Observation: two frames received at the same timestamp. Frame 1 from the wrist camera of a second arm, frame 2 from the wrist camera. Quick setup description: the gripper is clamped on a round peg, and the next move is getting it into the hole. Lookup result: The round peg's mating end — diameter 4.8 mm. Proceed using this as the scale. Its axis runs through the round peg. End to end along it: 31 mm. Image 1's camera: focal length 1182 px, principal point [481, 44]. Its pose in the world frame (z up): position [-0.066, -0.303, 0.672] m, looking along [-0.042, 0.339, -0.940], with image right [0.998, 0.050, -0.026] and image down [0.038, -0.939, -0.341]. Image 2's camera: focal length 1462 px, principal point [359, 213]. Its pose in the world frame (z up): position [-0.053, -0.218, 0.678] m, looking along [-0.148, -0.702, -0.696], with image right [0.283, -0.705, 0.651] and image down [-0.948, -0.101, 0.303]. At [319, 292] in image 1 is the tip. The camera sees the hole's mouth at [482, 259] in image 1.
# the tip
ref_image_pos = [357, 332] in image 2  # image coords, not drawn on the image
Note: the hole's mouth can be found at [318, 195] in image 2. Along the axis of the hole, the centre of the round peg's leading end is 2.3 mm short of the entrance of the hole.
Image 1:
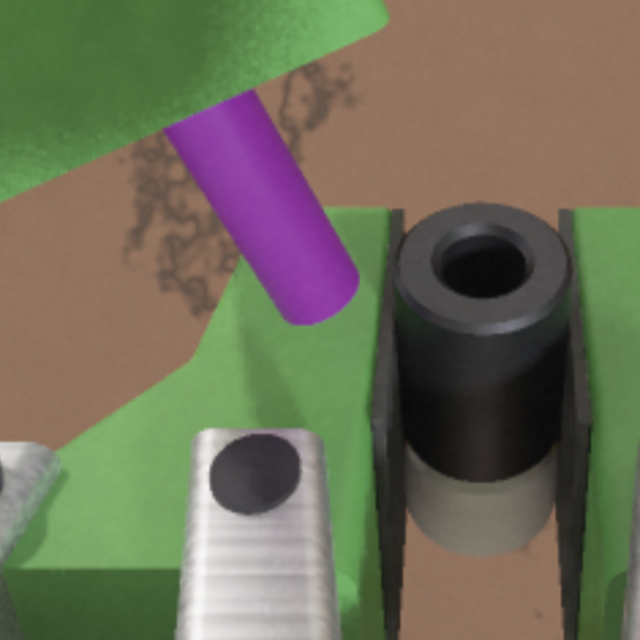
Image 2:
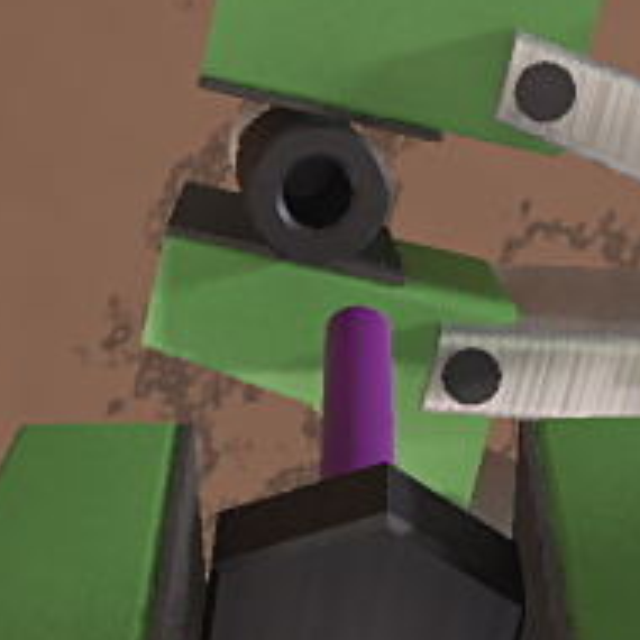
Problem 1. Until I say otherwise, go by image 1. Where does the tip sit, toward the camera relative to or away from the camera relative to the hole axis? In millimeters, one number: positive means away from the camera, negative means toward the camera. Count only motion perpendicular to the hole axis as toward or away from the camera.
-4.0
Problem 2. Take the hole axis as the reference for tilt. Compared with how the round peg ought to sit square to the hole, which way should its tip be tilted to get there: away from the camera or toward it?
Away from the camera
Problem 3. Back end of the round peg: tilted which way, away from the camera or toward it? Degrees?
Away from the camera, 4.6°
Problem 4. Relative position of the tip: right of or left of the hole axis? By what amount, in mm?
left, 9.4 mm
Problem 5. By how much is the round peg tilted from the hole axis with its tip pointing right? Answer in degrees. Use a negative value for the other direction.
20.0
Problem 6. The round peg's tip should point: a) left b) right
a
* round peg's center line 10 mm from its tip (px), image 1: [238, 158]
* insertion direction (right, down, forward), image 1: [-0.01, 0.81, 0.58]
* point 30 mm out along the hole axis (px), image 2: [379, 296]
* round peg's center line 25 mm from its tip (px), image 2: [358, 578]
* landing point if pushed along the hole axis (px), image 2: [353, 324]
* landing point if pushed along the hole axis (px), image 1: [322, 320]
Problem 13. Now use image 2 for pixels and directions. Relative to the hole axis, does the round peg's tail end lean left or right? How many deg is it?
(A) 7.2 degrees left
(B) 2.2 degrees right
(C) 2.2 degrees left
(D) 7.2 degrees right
A
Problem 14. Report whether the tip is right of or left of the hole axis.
right
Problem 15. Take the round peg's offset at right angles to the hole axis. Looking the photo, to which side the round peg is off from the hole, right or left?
Right
